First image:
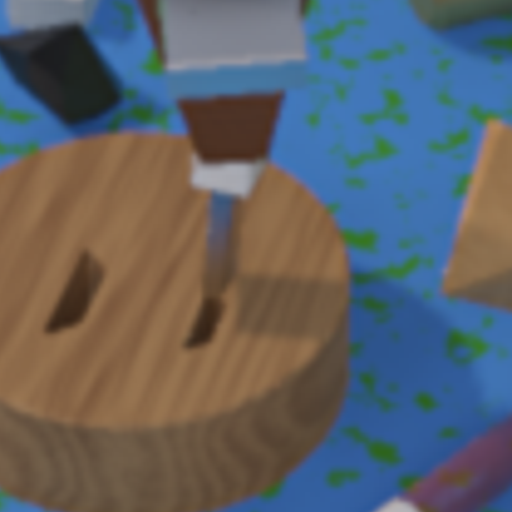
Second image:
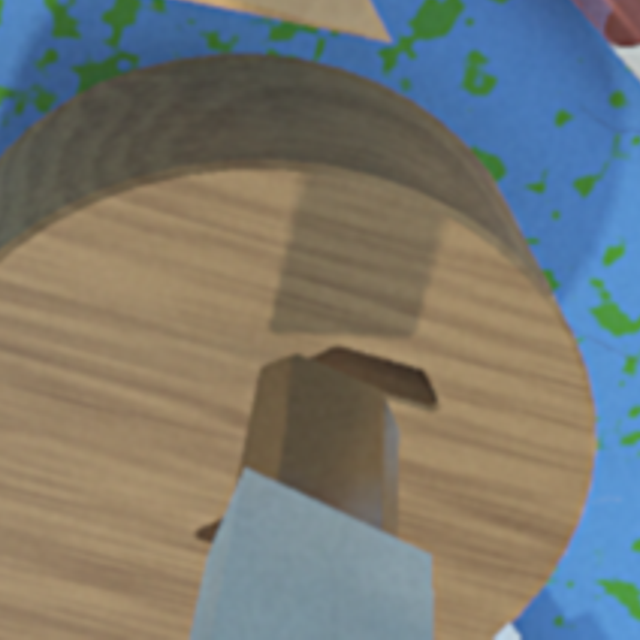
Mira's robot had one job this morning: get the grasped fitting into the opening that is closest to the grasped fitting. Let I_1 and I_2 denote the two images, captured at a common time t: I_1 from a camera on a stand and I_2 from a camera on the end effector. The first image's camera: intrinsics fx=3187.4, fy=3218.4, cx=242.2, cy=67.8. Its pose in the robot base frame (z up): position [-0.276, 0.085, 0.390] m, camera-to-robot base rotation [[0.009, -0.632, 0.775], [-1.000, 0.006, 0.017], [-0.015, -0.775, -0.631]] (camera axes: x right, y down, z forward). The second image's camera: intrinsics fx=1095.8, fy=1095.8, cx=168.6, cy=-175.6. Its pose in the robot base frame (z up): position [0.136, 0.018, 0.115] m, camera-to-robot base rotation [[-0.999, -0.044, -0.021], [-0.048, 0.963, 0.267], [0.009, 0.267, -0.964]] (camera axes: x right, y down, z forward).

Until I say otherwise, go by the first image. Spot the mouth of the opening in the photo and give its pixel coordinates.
[208, 318]
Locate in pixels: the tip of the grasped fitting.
[221, 281]
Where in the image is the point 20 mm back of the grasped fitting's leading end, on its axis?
[231, 175]
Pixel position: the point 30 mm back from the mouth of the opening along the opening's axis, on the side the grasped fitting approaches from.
[204, 182]
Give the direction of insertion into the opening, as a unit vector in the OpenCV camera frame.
[0.02, 0.78, 0.63]
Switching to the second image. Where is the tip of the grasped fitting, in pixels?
[334, 384]
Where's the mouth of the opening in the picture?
[374, 375]
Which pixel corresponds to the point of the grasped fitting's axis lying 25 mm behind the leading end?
[312, 597]
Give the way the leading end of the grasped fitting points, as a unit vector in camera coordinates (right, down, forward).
[0.21, -0.15, 0.97]
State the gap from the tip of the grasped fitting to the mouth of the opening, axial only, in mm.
4 mm
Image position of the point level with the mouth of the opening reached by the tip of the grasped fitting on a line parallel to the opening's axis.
[328, 355]
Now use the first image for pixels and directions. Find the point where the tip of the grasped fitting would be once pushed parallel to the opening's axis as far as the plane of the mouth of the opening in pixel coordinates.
[222, 298]
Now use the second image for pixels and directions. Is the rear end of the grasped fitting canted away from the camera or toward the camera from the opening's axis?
toward
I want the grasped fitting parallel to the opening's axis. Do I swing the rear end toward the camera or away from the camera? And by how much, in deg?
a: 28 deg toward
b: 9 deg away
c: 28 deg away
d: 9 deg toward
b
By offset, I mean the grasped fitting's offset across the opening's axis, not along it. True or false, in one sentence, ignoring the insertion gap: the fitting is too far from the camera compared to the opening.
False, it is not too far from the camera.
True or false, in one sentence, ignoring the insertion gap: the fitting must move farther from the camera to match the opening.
True, it must move farther from the camera.
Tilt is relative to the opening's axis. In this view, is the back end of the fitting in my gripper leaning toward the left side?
Yes
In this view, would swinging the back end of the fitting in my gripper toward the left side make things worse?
Yes
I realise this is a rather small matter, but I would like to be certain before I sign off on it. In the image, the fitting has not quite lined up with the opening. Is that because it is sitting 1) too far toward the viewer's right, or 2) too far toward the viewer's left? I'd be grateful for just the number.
2
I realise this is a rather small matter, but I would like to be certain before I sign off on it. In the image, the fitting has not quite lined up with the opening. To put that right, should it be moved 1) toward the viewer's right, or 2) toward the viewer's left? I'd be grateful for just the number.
1
